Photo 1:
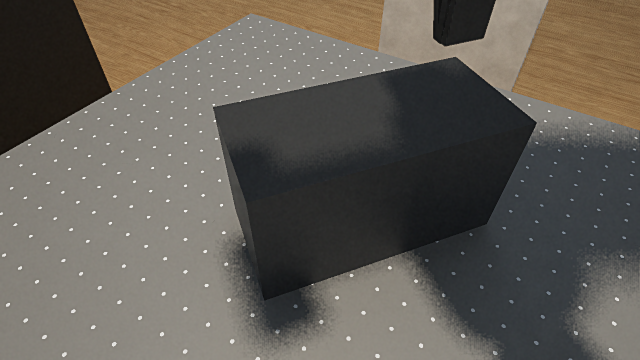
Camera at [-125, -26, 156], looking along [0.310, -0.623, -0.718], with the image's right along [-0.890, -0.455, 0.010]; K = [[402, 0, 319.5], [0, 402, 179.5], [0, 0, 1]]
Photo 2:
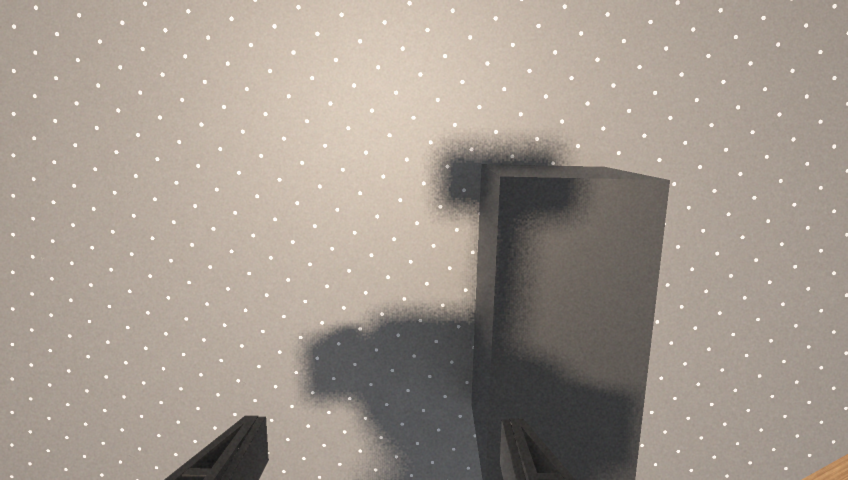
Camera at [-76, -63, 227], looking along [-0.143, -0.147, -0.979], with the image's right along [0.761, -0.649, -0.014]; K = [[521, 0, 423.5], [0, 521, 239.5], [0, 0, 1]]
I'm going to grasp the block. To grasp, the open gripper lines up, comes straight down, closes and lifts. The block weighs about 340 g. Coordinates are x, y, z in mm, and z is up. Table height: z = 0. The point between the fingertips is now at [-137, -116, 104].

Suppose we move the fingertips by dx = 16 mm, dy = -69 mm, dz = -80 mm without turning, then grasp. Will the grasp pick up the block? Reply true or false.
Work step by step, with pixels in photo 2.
Open fingertips: [463, 420] and [606, 422]
Their height above the table: 24 mm
Way in: clear.
The fingers overlap it by 39 mm from their tips.
Width at the pads: 53 mm
Once gripped, the pads press on it head-on.
Weight: about 340 g
Center of mass: [550, 315], 54 mm horizontally from the middle of where it's gripped
The pads can hold that.
Answer: true

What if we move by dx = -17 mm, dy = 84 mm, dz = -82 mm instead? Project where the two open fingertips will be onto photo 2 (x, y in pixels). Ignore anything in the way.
[154, 197] and [307, 198]

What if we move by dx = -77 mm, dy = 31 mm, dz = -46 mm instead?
[95, 427] and [263, 429]

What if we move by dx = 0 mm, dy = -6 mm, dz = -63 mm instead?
[330, 355] and [489, 356]

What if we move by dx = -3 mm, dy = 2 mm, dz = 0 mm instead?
[252, 439] and [484, 442]

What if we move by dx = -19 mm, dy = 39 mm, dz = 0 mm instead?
[111, 376] and [348, 379]

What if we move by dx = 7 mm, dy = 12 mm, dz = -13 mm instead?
[271, 366] and [488, 369]
